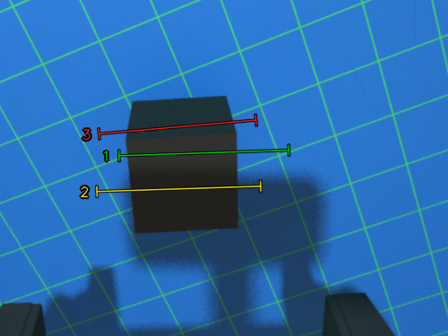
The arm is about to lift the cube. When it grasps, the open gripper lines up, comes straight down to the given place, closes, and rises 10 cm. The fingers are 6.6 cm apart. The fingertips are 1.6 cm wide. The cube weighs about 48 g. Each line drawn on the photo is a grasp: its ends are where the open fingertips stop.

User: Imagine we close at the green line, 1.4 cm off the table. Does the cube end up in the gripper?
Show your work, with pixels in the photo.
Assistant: Open fingertips: [119, 155] and [288, 150]
Way in: clear.
The fingers overlap it by 2.4 cm from their tips.
Width at the pads: 3.7 cm
Once gripped, the pads press on it head-on.
Weight: about 48 g
Center of mass: [182, 161], 0.1 cm horizontally from the middle of where it's gripped
The pads can hold that.
Answer: Yes.
